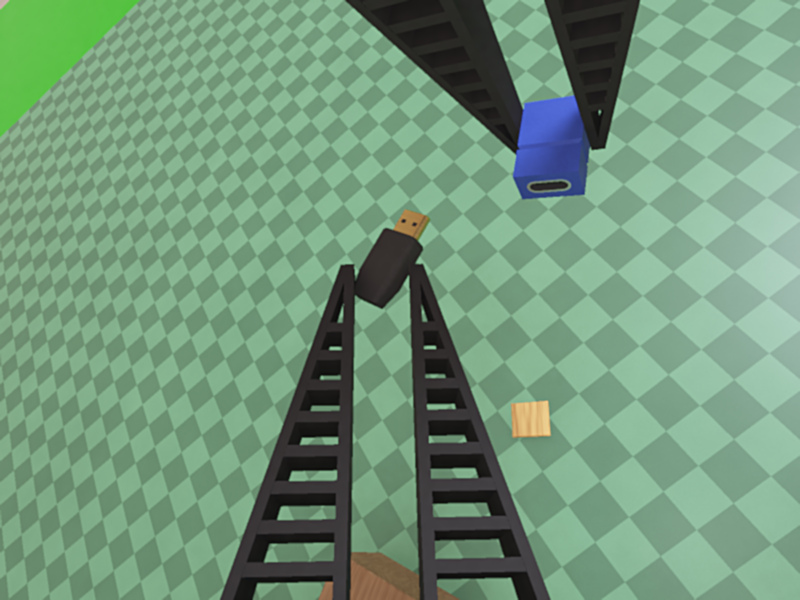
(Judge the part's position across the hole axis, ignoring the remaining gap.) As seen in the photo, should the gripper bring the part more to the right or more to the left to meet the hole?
It should bring it more to the right.
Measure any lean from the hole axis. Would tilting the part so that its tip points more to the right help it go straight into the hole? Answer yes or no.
no
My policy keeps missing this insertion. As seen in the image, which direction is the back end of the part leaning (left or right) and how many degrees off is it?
Left, 18 degrees
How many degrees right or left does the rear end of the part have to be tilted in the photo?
18° right.
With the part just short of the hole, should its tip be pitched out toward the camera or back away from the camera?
Back away from the camera
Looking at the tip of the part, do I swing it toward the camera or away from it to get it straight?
Away
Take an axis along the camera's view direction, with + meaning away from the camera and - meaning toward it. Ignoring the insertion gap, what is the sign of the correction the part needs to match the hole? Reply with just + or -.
-
